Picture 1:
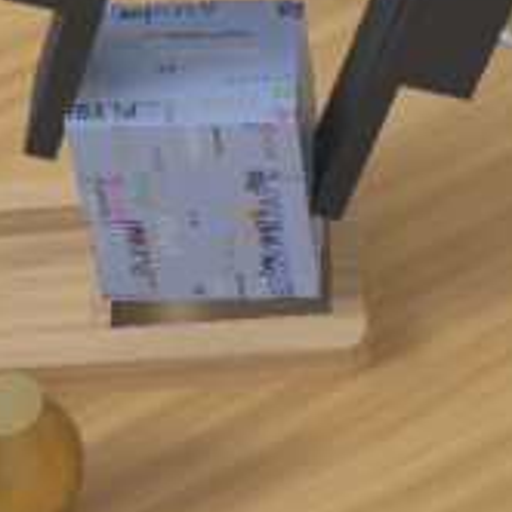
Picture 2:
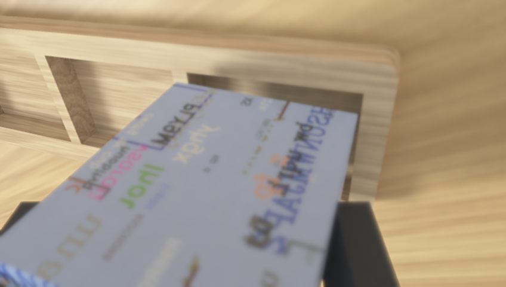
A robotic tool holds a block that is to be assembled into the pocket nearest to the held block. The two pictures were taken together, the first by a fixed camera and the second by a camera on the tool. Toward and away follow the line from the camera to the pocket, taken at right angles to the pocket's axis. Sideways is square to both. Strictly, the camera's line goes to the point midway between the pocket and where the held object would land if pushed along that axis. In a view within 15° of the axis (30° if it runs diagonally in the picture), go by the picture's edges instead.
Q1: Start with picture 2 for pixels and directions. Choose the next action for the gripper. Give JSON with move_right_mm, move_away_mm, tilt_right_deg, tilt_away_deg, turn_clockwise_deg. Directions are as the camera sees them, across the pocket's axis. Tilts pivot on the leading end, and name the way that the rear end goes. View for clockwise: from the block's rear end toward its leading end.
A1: {"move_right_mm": 0.4, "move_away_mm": -0.1, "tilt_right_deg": -1, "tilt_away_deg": 0, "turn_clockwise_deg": -3}
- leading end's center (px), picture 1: (215, 238)
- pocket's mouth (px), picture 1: (221, 256)
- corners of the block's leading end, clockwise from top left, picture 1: (116, 180), (325, 176), (319, 298), (102, 302)
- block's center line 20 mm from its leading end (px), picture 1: (203, 166)
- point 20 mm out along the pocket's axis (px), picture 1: (208, 186)
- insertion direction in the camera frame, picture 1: [0.11, 0.68, 0.73]
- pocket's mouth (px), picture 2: (269, 138)
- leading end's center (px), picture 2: (260, 151)
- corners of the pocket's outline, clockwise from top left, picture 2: (186, 72), (363, 93), (348, 201), (203, 170)
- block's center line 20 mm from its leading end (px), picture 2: (225, 213)
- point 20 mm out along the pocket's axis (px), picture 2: (237, 195)
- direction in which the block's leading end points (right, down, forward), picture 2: [0.34, -0.57, 0.75]
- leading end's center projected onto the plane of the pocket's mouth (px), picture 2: (267, 138)
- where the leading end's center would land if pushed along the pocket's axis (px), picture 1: (218, 256)

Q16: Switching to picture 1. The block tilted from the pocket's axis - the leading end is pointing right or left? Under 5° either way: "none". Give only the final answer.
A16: none
